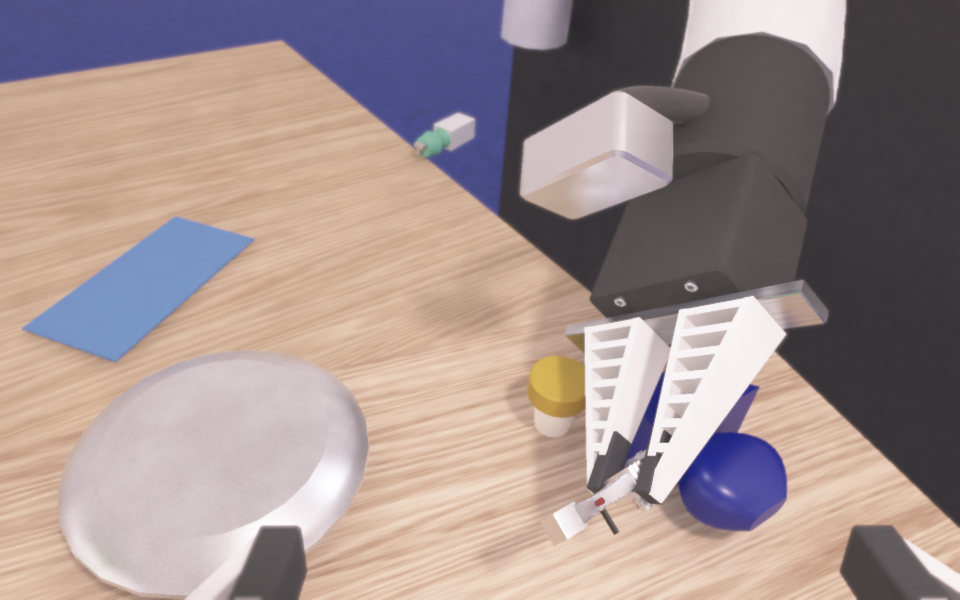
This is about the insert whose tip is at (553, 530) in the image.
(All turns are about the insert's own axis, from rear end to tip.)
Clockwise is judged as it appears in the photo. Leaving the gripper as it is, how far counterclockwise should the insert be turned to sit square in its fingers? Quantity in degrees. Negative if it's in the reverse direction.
-24.5
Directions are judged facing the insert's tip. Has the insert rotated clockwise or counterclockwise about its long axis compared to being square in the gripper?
counterclockwise
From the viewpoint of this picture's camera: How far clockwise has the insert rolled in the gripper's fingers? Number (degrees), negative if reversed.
-24.5
